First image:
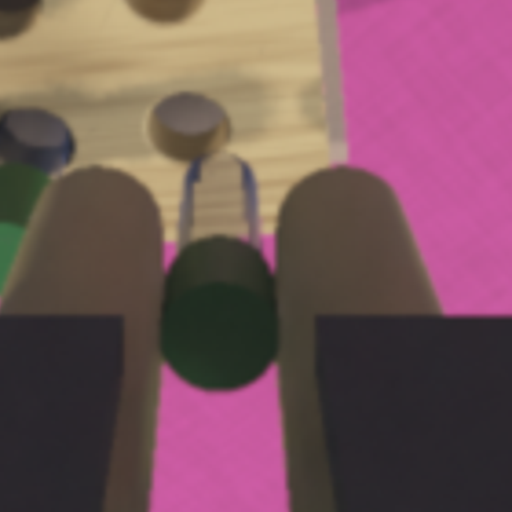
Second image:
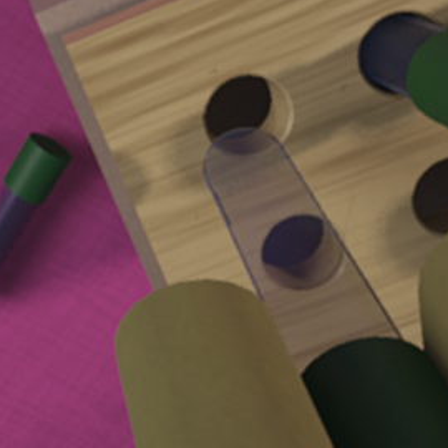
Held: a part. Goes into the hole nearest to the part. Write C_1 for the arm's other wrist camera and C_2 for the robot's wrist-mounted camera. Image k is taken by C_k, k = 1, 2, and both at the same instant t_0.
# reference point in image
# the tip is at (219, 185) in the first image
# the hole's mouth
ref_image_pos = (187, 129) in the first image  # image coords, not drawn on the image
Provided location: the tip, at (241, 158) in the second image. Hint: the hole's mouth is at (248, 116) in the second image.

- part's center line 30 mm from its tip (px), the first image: (219, 294)
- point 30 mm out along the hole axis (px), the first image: (171, 297)
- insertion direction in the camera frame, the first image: [0.03, -0.62, 0.78]
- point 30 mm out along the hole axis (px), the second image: (359, 216)
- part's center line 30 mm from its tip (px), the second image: (374, 407)
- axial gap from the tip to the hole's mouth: 11.4 mm
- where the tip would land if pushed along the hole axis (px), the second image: (213, 127)
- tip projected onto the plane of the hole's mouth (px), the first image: (222, 128)

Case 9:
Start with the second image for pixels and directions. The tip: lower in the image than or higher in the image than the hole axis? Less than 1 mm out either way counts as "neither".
lower

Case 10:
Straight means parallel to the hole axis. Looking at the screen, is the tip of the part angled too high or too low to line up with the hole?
Too high

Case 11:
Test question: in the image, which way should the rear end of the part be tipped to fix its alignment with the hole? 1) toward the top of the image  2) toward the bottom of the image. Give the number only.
1

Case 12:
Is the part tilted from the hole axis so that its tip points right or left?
left

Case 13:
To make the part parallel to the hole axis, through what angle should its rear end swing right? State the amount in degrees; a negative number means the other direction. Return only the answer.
-3

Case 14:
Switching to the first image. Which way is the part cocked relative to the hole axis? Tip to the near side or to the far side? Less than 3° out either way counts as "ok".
far side

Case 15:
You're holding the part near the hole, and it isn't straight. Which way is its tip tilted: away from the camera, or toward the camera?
away
